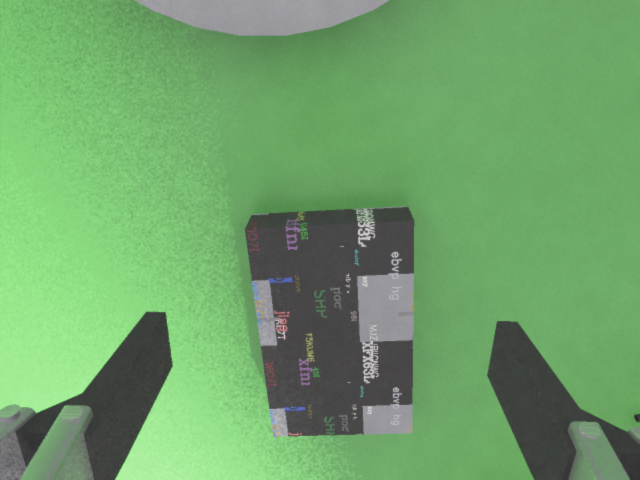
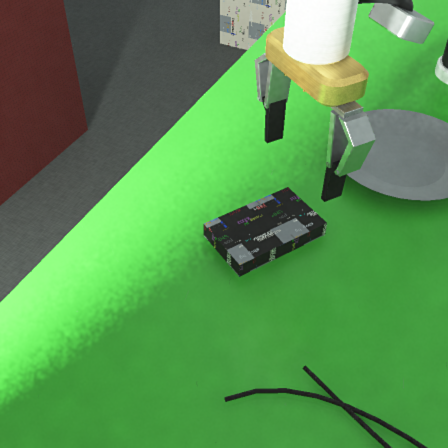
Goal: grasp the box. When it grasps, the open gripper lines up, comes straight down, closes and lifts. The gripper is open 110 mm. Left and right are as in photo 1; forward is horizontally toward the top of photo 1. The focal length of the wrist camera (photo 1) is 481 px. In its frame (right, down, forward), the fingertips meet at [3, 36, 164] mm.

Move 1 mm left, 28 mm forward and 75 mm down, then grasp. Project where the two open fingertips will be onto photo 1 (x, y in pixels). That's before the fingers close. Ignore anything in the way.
[211, 195] and [450, 200]

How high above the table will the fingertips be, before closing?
13 mm

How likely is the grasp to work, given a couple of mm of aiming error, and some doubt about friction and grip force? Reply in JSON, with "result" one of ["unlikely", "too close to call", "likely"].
{"result": "unlikely"}

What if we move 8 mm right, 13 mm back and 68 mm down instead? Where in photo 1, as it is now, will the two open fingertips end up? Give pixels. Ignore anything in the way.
[233, 280] and [462, 286]

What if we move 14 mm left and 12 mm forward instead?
[123, 309] and [453, 318]

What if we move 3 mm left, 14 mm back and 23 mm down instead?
[184, 337] and [461, 345]

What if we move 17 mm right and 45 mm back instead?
[228, 441] and [520, 451]
